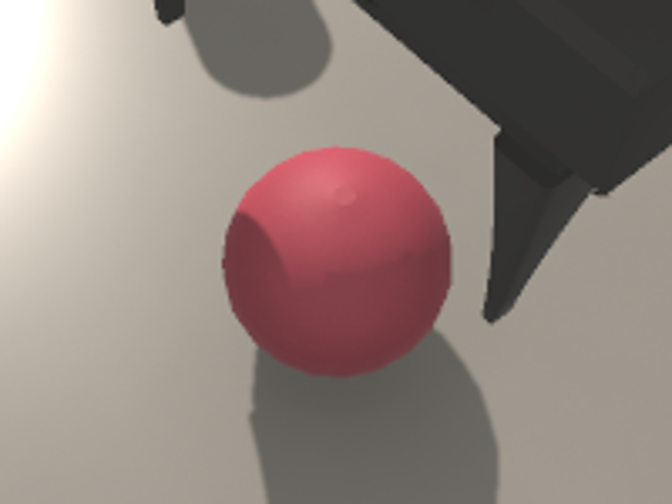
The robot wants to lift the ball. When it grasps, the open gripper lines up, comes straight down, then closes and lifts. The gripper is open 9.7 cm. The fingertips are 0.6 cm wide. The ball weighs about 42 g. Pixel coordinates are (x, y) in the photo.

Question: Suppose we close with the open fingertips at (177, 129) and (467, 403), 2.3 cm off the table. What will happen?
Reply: It's held firmly, and lifts cleanly.
